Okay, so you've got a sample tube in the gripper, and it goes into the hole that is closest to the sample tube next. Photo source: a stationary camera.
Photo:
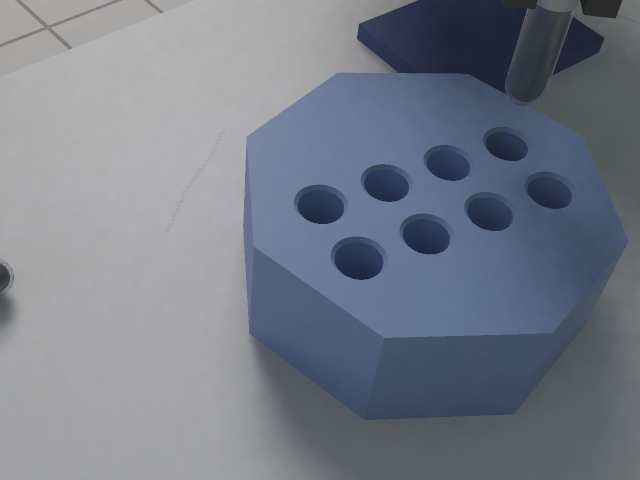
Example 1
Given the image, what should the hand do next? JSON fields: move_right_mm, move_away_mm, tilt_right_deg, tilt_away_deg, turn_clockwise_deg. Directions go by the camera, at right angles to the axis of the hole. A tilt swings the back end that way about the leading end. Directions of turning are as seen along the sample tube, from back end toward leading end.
{"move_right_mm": 0.1, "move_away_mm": -0.2, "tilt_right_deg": 0, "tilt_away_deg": 0, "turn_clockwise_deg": 0}
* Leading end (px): (521, 101)
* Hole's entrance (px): (507, 143)
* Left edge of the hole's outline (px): (486, 137)
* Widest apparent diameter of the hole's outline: 44 px
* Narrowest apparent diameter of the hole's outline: 28 px
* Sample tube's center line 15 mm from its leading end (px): (540, 40)
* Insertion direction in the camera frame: [-0.08, 0.66, 0.74]
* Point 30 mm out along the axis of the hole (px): (545, 26)
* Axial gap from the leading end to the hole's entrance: 11.5 mm
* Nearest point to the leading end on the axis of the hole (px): (521, 101)
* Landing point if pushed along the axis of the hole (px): (507, 143)
